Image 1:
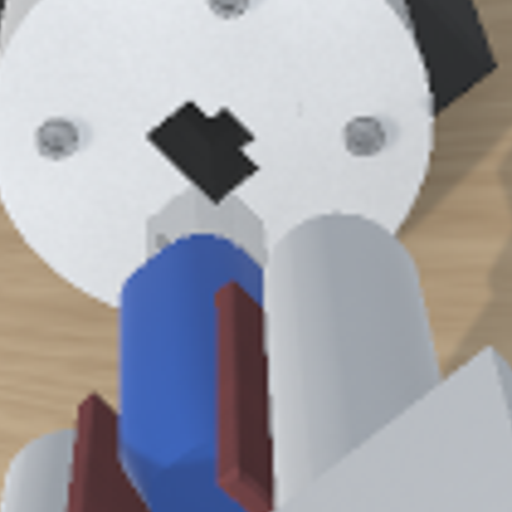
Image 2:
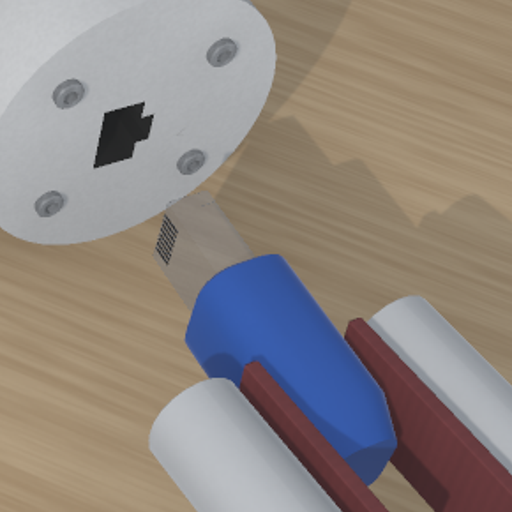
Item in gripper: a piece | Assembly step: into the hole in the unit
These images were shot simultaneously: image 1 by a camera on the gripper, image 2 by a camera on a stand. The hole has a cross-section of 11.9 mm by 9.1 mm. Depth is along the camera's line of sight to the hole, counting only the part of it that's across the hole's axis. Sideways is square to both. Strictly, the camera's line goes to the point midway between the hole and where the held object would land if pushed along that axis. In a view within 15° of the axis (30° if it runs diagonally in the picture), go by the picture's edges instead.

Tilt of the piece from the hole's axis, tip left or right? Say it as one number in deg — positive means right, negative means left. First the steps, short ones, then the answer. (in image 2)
Tip at (178, 222)
30 mm back along its center line: (290, 381)
If it were straight, that would be at (289, 382)
The difference has a component of 1.2 px right
At about 7.59 px/mm, that's 1.2 / 7.59 = 0.2 mm
Its tail end leans asin(0.2 / 30) = 0° that way
Answer: 0
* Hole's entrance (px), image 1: (202, 152)
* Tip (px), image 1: (207, 236)
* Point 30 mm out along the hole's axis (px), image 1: (212, 295)
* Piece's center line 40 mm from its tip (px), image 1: (226, 468)
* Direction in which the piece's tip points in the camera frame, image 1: [-0.10, -0.49, 0.87]
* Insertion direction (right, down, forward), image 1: [-0.09, -0.49, 0.86]
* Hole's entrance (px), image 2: (118, 135)
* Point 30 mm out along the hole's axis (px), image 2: (219, 281)
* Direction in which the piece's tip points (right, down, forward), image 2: [-0.45, -0.75, 0.49]
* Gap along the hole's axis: 18.4 mm
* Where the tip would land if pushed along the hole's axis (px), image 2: (118, 135)
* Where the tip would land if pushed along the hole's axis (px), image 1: (201, 152)
